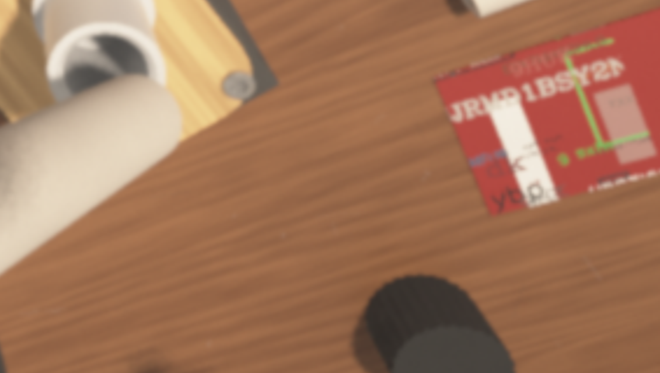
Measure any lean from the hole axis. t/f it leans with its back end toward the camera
true
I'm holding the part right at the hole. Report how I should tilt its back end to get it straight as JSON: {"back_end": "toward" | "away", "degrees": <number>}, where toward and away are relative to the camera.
{"back_end": "away", "degrees": 21.4}
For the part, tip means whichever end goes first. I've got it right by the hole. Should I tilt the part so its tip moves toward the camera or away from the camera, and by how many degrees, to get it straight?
Tip toward the camera, 21.4°
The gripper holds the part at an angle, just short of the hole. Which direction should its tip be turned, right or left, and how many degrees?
Left, 20.3 degrees
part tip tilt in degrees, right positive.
20.3
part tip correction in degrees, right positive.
-20.3
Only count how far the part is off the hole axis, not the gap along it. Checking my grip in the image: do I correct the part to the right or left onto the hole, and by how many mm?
Left, 3.6 mm
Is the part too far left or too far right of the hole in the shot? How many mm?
Right, 3.6 mm
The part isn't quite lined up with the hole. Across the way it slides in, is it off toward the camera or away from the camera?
away
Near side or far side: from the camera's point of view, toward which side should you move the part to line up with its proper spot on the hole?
Near side
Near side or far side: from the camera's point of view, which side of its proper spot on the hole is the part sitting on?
Far side
